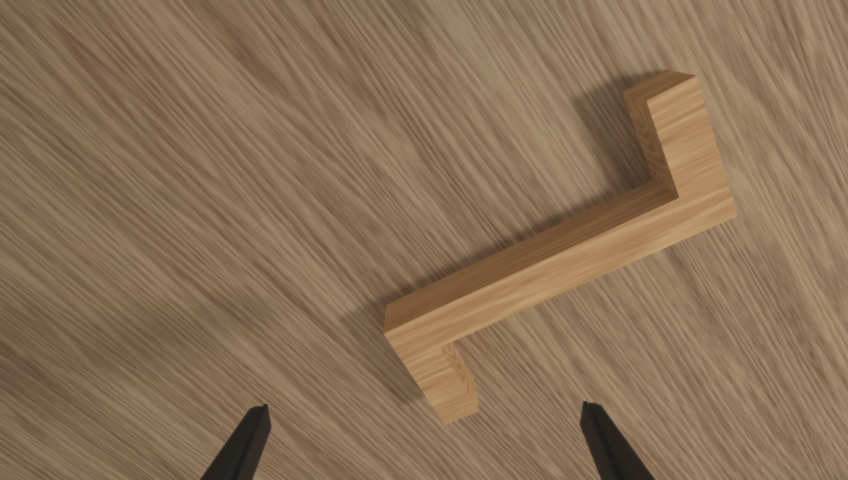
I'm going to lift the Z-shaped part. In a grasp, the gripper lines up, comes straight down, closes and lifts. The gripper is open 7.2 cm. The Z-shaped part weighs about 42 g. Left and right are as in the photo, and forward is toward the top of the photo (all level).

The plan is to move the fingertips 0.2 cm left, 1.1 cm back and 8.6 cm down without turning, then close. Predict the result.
A finger hits the Z-shaped part on the way in.

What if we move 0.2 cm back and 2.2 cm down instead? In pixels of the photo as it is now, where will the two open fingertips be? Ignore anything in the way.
[294, 362] and [556, 360]

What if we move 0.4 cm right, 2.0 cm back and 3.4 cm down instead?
[320, 386] and [552, 384]

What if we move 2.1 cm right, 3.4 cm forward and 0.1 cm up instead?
[351, 288] and [708, 285]
